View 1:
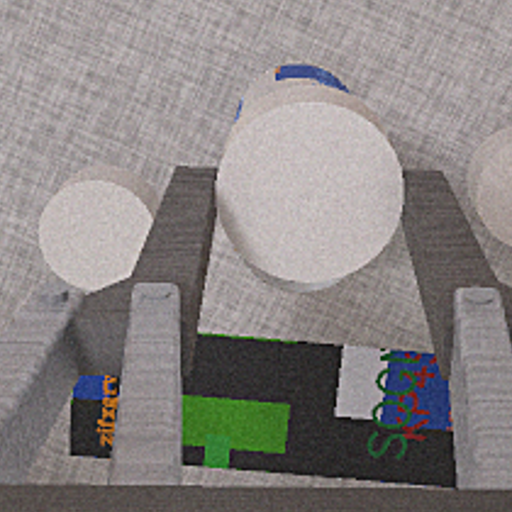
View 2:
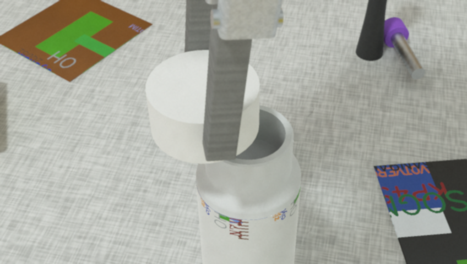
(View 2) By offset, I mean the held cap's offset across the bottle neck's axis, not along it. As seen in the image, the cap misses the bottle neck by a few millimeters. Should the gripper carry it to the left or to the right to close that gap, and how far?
To the right, 15 mm
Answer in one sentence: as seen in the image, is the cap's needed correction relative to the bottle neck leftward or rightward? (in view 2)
Its needed correction is rightward.
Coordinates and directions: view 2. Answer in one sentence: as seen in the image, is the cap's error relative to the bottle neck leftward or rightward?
Its error is leftward.
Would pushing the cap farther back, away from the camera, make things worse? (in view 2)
No
